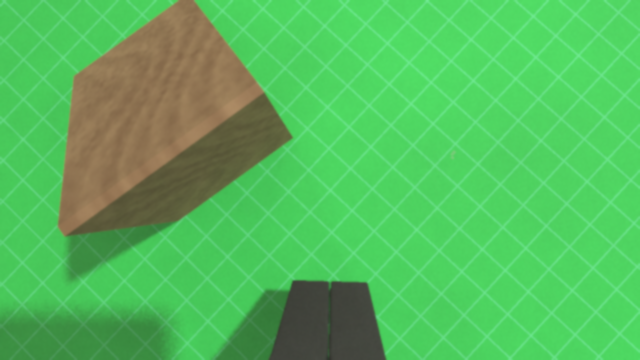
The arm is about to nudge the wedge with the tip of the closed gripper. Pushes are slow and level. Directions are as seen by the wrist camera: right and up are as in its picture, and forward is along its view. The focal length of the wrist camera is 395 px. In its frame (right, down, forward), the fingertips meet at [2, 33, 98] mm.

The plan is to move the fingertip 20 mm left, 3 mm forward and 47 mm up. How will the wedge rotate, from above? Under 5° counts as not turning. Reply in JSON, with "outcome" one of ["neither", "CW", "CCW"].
{"outcome": "CCW"}
